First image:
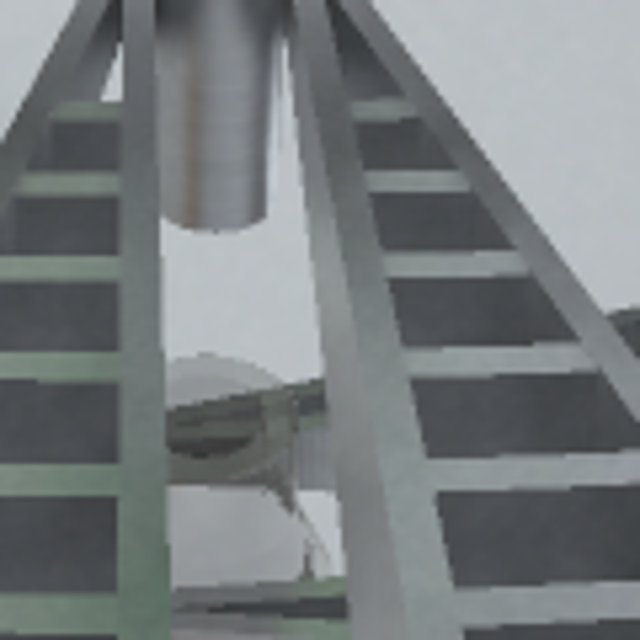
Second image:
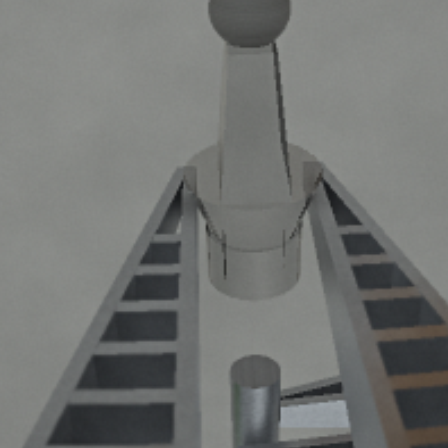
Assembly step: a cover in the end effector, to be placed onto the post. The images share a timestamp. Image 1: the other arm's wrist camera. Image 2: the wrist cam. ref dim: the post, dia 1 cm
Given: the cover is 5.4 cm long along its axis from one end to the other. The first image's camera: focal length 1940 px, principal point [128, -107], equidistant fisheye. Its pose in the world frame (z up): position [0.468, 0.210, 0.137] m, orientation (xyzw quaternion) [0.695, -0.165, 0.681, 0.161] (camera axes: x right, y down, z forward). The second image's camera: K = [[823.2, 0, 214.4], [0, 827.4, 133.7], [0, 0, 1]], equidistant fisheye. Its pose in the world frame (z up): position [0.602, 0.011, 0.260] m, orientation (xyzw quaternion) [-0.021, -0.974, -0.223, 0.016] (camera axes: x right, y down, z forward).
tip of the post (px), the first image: [213, 196]
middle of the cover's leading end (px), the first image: [203, 415]
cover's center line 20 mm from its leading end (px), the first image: [209, 572]
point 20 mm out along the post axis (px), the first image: [207, 385]
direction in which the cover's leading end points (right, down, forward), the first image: [-0.05, -0.89, -0.45]
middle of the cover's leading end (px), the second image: [254, 272]
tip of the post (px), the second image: [255, 371]
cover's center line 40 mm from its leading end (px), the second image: [250, 65]
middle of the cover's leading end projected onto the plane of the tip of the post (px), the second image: [255, 370]
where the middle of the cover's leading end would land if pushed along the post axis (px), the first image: [210, 196]
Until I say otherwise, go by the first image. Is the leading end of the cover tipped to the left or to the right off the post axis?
left
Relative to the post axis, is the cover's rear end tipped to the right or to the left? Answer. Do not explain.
right
